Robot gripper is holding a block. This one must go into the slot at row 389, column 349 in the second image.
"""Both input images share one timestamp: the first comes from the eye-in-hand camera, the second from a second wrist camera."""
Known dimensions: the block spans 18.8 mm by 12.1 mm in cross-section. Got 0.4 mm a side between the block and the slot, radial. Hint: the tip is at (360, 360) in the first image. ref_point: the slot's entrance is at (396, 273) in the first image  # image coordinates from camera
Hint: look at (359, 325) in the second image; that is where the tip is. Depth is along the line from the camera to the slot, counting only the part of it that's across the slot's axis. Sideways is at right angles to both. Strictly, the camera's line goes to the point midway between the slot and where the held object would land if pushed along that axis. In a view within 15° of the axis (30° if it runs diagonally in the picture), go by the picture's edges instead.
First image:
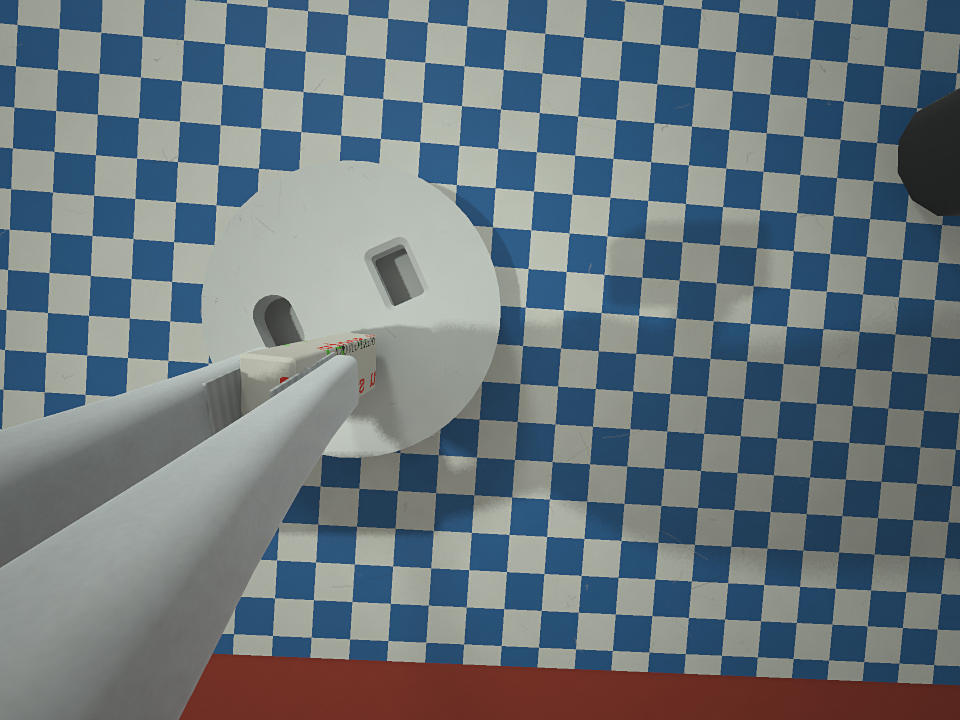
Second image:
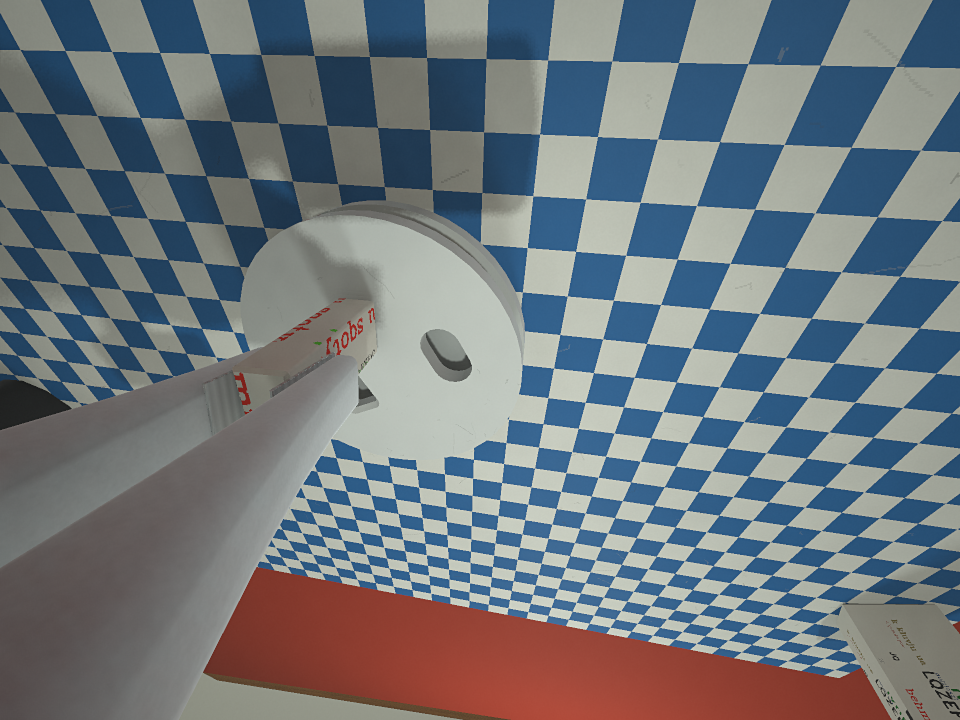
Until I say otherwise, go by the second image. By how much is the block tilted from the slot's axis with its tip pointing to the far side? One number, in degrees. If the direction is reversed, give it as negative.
9
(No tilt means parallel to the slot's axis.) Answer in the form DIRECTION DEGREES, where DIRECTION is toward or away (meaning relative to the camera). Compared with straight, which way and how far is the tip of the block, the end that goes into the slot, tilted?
away 9
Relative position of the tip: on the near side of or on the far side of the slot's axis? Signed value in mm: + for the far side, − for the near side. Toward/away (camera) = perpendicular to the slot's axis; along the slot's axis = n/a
-31
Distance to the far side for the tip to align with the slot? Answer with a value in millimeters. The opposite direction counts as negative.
31
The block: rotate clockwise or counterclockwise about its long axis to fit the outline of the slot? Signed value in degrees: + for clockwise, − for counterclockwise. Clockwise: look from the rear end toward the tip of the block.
-29
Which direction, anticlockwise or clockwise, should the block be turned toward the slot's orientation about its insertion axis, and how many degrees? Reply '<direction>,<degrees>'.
anticlockwise,29
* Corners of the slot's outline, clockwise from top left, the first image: (368, 255), (401, 241), (424, 291), (391, 306)
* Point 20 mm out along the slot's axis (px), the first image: (382, 258)
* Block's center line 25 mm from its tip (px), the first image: (325, 375)
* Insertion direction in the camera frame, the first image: [-0.03, -0.02, 1.00]
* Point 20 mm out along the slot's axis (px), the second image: (323, 425)
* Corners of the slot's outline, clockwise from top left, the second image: (322, 375), (346, 366), (375, 403), (352, 410)
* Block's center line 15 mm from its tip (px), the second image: (339, 343)
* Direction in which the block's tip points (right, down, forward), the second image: [0.08, -0.44, 0.89]
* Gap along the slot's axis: 2 mm
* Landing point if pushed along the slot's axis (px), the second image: (361, 323)
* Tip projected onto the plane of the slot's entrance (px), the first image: (361, 360)
